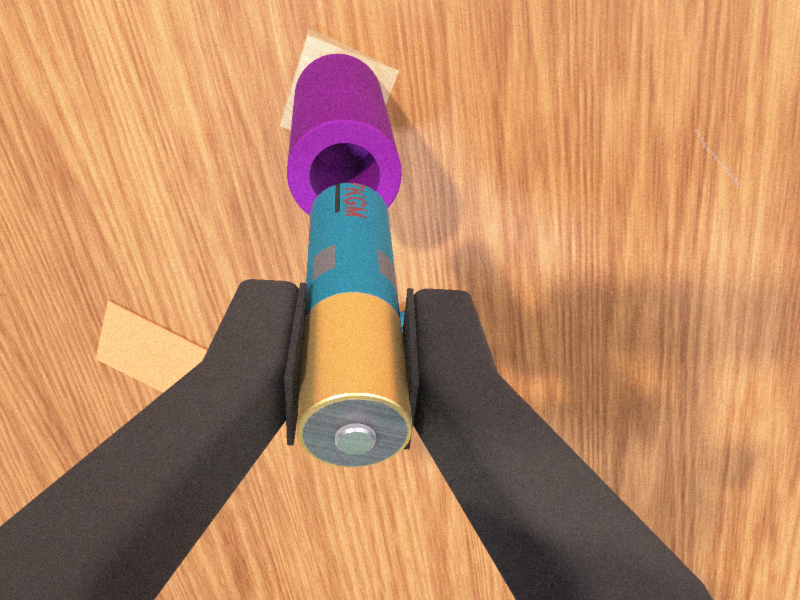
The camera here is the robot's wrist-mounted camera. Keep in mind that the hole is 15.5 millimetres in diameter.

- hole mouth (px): [344, 176]
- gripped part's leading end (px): [349, 216]
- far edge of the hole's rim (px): [347, 208]
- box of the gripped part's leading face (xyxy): [310, 181, 388, 248]
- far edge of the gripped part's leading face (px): [352, 248]
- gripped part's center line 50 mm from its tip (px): [355, 434]
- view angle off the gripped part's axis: 32°
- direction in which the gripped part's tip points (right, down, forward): [-0.07, -0.64, 0.76]
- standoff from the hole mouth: 26.8 mm
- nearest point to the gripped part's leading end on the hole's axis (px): [349, 236]
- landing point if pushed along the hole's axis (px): [344, 159]

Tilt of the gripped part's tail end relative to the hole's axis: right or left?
left

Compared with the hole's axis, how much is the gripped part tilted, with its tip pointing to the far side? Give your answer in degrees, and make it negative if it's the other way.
-5

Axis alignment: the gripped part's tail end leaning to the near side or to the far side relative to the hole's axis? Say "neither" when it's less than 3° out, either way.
far side

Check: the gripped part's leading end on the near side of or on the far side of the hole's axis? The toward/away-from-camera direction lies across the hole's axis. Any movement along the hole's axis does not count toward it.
near side

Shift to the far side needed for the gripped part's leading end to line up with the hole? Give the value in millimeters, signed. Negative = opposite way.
4.1
